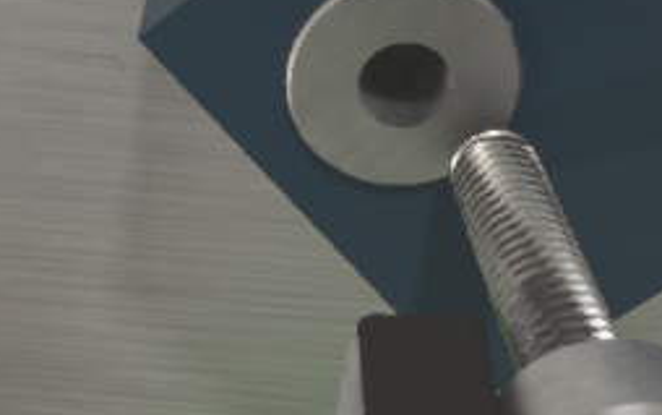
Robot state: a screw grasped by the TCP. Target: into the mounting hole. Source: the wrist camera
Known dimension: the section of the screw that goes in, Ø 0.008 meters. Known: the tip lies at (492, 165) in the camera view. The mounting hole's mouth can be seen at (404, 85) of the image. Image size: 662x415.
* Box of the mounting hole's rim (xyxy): [357, 42, 452, 127]
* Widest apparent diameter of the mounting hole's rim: 95 px
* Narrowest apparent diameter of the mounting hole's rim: 84 px
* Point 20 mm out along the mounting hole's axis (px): (429, 205)
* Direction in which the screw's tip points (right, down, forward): [-0.08, -0.54, 0.84]
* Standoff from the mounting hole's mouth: 0.002 m
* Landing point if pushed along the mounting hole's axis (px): (489, 155)

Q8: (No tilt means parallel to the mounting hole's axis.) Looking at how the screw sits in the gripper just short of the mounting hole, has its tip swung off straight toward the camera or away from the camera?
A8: Its tip has swung 6° toward the camera.

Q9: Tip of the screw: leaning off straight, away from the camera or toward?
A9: Toward

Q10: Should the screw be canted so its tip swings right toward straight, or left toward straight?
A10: Right

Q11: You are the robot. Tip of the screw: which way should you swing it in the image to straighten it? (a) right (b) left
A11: a

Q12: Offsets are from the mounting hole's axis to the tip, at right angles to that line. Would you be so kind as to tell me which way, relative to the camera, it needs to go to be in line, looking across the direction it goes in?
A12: Toward the camera

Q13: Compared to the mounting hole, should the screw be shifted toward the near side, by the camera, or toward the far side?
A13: Toward the near side, 9 mm.
